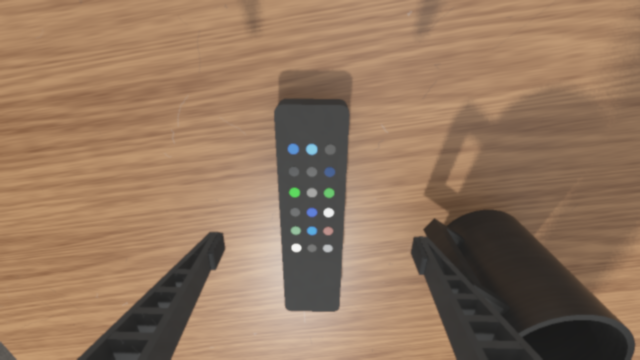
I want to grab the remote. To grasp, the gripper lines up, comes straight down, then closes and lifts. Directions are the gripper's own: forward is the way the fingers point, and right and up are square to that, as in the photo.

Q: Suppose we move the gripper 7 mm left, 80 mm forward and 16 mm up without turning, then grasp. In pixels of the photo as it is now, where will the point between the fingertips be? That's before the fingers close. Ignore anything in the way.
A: (310, 149)

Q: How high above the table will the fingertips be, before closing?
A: 12 mm

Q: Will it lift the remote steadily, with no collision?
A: Yes.

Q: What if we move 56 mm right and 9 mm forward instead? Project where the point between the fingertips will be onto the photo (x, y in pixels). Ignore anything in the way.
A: (434, 233)

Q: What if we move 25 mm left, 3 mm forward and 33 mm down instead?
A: (269, 289)

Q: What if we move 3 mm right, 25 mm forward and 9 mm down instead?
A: (323, 227)

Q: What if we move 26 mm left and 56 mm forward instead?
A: (278, 186)
